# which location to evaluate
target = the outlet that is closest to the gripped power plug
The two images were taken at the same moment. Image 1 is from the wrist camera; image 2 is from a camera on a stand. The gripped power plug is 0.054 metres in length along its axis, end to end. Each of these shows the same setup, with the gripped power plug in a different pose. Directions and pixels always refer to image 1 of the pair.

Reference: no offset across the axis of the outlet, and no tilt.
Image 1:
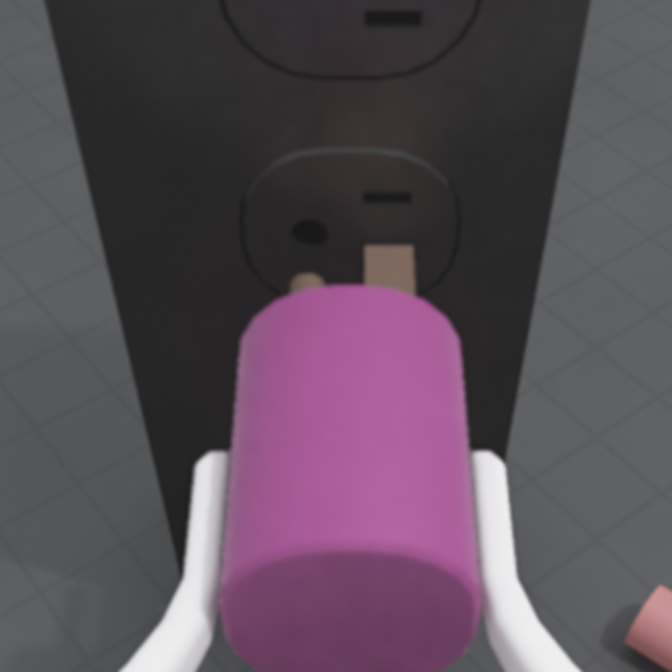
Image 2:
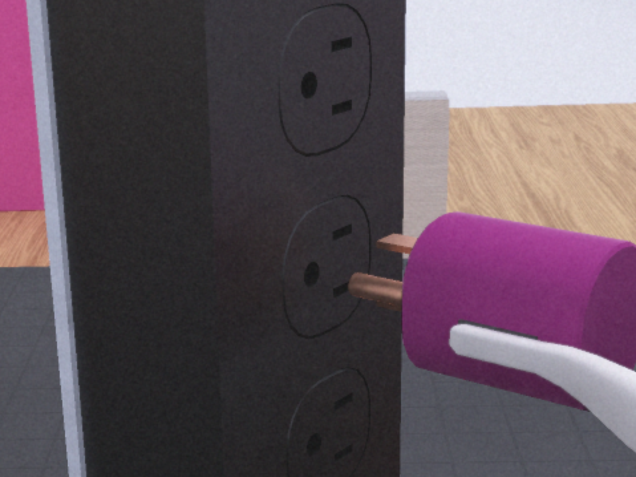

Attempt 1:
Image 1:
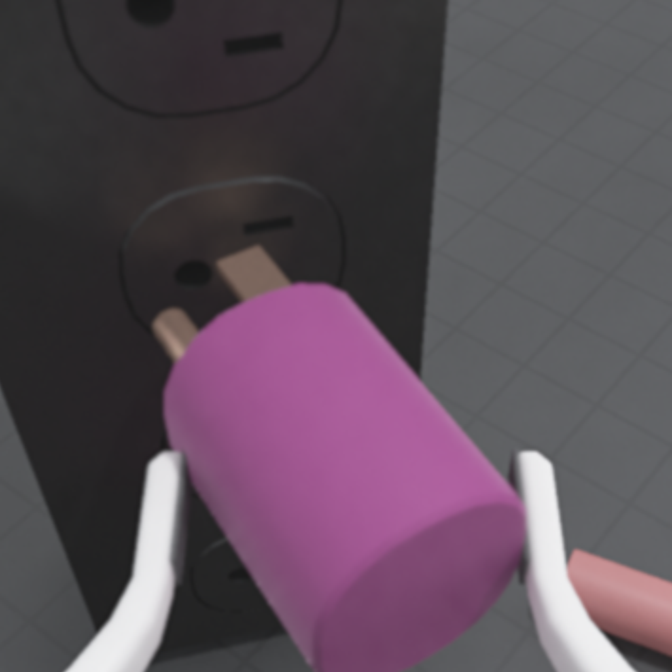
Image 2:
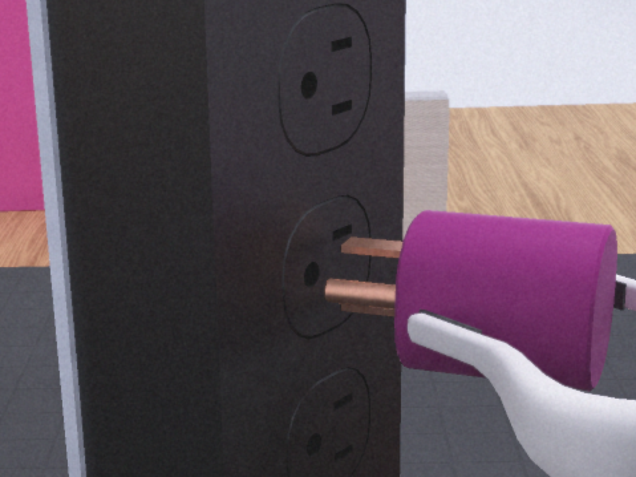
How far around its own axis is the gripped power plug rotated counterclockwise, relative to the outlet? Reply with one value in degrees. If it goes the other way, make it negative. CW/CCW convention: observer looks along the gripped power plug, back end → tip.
-0.2

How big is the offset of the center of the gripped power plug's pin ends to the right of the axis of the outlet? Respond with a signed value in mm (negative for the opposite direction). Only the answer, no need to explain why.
-5.1

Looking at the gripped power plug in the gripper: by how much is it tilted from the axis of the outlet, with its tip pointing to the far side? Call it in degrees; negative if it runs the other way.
-1.9

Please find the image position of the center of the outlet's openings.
(235, 267)
